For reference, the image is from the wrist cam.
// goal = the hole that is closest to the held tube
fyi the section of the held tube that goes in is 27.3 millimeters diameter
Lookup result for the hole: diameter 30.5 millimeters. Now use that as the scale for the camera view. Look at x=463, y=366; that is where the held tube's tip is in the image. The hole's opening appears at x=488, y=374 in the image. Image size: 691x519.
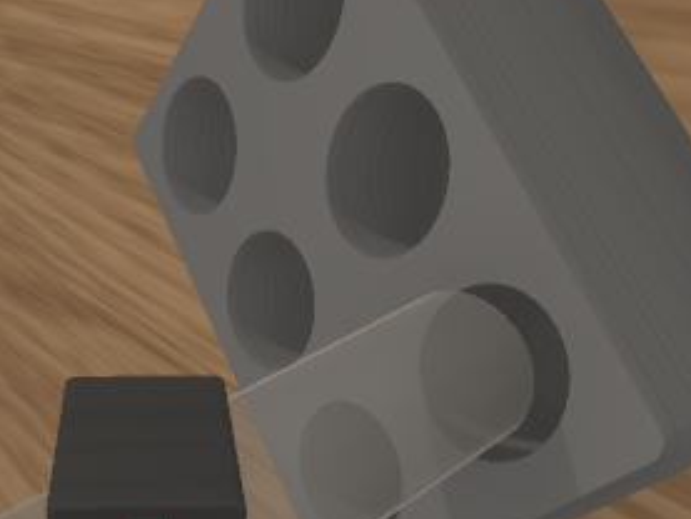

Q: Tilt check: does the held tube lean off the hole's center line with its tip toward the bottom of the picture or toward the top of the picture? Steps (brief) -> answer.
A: Tip at x=463, y=366
30 mm back along its center line: x=346, y=436
If it were straight, that would be at x=331, y=393
The difference has a component of 45.0 px toward the bottom of the picture
At about 6.51 px/mm, that's 45.0 / 6.51 = 6.9 mm
Its back end leans asin(6.9 / 30) = 13° that way, so its tip points toward the top of the picture
So: Up

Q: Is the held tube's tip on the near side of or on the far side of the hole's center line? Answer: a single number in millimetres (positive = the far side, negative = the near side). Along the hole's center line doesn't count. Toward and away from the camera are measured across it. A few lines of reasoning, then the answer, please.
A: Tip at x=463, y=366, hole at x=488, y=374
Gap along the axis ≈ 2.9 mm
Pushed straight in, it lands at x=475, y=364
Its miss has a component of 11.1 px to the far side
Scale that way ≈ 4.81 px/mm
Offset = 11.1 / 4.81 = 2.3 mm
So: 2.3

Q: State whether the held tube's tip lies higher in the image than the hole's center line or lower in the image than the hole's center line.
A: Higher

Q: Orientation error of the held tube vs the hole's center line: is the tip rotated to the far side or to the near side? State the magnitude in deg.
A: 1 degree to the far side

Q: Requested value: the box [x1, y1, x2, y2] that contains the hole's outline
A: [419, 283, 569, 462]

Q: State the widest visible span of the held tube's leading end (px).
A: 145

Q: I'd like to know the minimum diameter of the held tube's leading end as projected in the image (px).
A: 115

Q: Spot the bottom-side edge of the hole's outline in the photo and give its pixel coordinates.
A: x=505, y=462

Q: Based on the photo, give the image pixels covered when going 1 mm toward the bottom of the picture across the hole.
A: 5.9
